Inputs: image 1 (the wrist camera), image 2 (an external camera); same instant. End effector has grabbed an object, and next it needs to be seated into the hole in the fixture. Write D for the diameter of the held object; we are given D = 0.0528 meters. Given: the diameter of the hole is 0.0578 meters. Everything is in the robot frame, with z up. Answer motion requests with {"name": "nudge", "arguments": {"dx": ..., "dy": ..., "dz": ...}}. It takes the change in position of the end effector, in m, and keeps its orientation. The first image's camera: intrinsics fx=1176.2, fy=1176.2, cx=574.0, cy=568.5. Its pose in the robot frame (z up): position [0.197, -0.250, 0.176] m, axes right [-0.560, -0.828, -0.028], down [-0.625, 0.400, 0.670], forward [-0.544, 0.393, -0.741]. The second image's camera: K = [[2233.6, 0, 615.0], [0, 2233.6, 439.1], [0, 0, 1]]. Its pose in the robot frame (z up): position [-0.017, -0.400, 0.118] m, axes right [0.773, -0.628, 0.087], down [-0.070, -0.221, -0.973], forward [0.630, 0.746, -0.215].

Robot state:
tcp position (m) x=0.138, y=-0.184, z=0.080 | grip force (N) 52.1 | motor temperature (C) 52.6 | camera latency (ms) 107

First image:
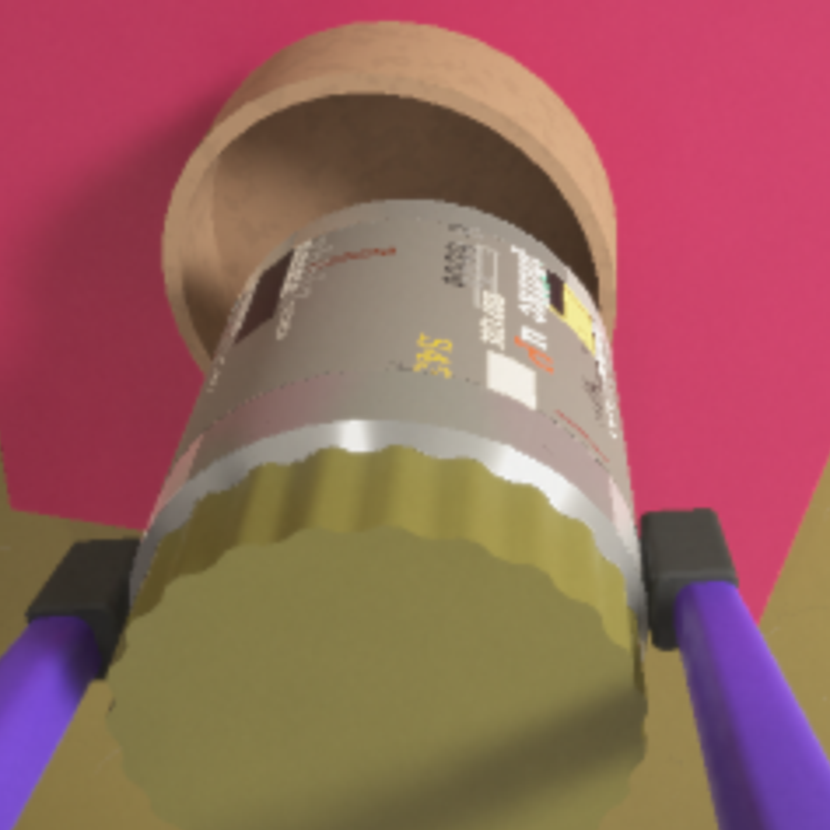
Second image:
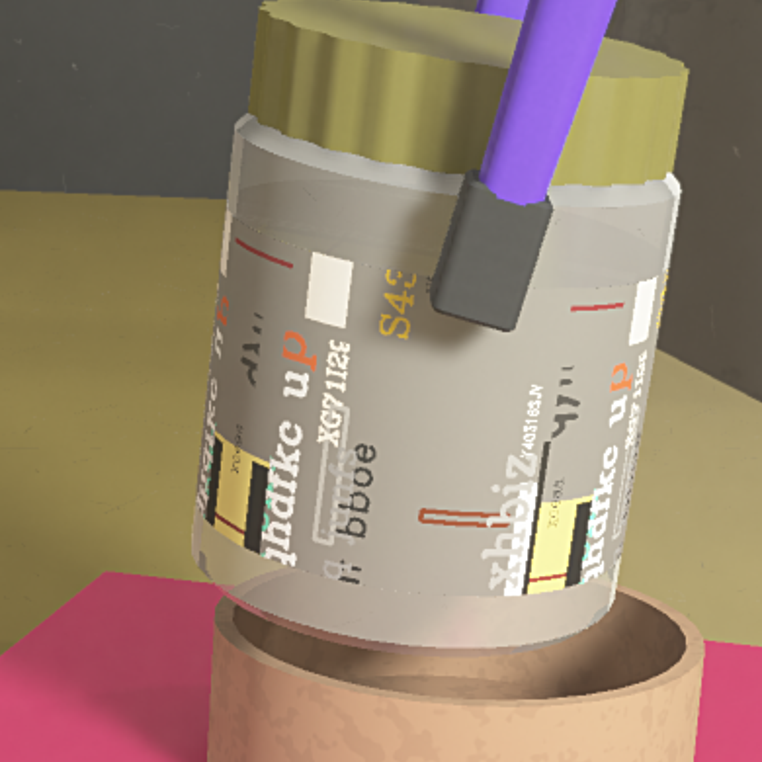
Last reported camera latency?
107 ms

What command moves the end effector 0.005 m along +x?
{"name": "nudge", "arguments": {"dx": 0.005, "dy": 0.000, "dz": 0.000}}
